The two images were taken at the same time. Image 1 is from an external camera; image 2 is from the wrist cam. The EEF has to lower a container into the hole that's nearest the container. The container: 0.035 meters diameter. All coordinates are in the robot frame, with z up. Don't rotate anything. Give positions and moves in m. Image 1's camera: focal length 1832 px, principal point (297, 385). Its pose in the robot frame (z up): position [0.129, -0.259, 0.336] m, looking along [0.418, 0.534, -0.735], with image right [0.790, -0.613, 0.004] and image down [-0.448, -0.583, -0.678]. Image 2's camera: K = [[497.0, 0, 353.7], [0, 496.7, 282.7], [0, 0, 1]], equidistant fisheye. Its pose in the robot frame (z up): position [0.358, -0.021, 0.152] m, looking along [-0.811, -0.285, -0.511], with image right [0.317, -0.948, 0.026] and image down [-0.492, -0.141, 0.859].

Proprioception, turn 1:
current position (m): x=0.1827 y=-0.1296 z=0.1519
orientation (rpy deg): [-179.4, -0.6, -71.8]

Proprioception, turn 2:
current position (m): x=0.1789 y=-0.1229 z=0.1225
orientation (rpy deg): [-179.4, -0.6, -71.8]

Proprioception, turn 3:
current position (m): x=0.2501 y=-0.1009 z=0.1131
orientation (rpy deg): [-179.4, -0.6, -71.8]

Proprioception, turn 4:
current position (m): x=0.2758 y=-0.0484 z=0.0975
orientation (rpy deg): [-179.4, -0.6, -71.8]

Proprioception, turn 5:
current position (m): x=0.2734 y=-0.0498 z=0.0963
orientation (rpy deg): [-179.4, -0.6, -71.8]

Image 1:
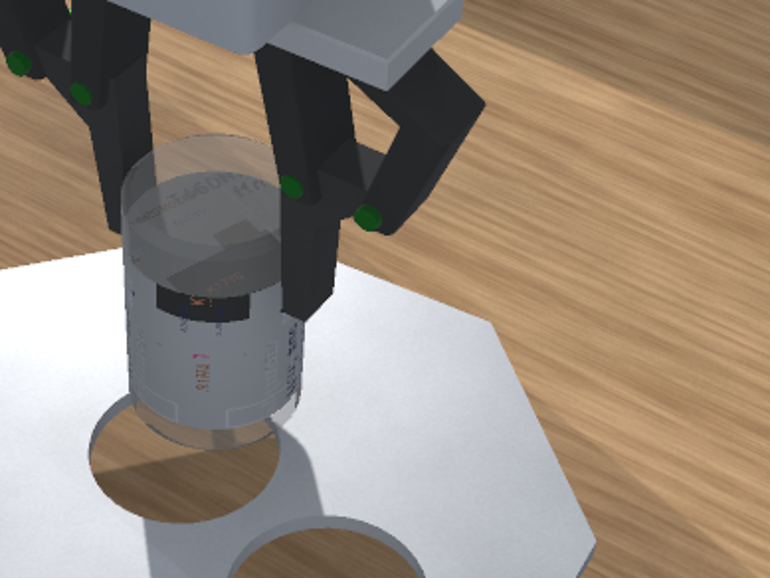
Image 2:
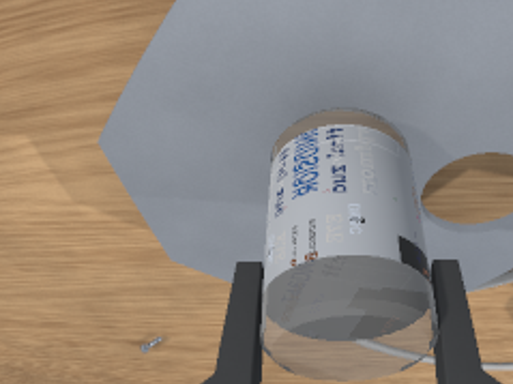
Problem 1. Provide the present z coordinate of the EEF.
0.0963 m
